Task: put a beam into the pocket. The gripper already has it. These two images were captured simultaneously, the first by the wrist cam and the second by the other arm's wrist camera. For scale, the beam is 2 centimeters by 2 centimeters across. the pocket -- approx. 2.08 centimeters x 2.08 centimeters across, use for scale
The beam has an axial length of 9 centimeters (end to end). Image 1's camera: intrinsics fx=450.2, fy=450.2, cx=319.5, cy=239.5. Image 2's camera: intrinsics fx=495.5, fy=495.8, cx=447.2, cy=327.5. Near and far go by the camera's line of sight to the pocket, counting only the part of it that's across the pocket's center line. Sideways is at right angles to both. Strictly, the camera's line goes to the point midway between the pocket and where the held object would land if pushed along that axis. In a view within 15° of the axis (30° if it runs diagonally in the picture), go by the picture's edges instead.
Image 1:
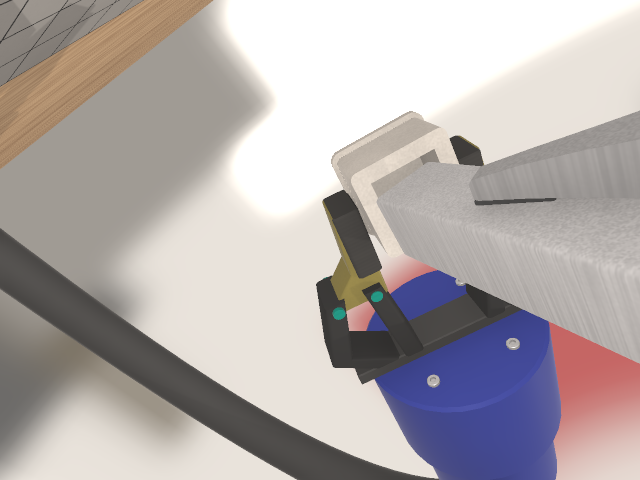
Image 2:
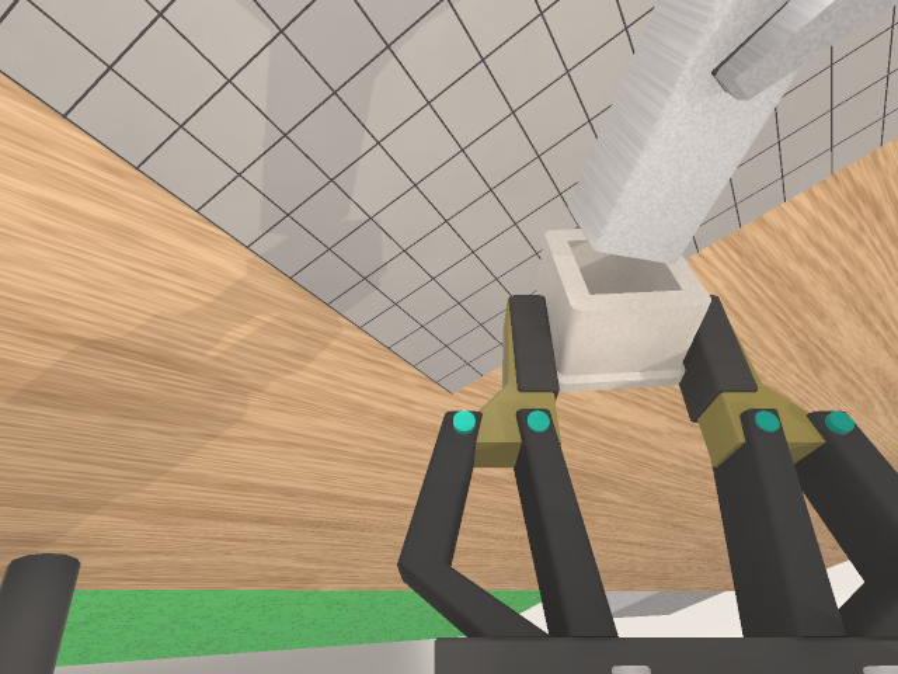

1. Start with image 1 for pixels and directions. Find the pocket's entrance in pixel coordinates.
(415, 195)
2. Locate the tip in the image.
(418, 209)
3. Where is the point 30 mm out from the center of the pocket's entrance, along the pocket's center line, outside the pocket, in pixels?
(458, 233)
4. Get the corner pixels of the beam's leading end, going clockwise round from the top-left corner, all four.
(374, 200), (430, 159), (458, 217), (406, 257)
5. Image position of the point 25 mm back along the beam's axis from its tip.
(476, 225)
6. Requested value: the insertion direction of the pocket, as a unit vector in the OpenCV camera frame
[-0.15, -0.38, 0.91]
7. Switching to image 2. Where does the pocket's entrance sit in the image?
(621, 264)
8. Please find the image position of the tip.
(619, 233)
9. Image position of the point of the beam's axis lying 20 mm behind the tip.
(665, 145)
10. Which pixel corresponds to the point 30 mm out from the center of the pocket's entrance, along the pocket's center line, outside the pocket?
(658, 138)
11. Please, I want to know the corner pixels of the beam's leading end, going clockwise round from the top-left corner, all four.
(566, 204), (641, 218), (678, 265), (593, 250)
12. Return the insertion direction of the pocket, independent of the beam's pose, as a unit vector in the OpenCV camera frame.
[0.01, 0.72, 0.70]
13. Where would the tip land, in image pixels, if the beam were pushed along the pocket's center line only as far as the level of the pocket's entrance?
(611, 264)
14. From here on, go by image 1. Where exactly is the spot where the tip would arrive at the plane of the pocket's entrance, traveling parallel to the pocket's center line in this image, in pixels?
(408, 200)
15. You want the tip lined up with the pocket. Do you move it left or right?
right
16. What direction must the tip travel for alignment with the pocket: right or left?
right
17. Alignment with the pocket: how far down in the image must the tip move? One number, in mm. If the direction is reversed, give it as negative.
-1
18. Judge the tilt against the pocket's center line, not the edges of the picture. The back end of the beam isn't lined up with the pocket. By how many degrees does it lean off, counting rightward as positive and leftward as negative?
+11°
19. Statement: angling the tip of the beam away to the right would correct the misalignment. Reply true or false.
true
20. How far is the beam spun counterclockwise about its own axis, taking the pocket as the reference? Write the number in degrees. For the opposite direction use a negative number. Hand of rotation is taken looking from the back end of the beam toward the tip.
2
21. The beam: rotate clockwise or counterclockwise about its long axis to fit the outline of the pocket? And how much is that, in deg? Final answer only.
2° clockwise
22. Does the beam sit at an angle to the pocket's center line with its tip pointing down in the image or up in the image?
down
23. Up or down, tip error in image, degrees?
Down 9°
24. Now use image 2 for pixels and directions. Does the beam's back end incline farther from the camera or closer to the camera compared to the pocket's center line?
farther
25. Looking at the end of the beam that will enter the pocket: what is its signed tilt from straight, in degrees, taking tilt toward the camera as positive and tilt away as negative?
9°
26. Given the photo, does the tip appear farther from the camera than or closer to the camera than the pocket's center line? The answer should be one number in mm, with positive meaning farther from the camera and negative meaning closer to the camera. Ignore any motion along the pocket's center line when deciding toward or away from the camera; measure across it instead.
-1
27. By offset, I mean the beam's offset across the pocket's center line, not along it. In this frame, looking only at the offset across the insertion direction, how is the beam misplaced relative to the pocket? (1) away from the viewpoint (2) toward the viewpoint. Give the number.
2
